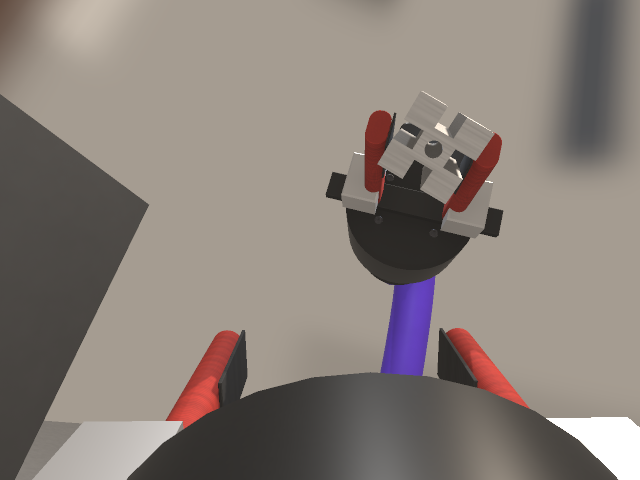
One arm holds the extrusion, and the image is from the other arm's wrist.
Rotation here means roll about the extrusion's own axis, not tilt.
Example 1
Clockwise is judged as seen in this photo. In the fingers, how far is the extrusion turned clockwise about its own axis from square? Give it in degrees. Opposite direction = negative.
18

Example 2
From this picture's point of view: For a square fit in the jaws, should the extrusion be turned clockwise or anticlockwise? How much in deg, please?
anticlockwise, 18°

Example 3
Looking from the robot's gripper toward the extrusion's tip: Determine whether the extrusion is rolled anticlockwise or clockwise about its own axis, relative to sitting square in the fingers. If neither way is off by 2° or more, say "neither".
anticlockwise

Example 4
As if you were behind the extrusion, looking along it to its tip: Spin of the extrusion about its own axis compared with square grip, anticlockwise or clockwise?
anticlockwise

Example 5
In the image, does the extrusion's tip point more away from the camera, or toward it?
toward
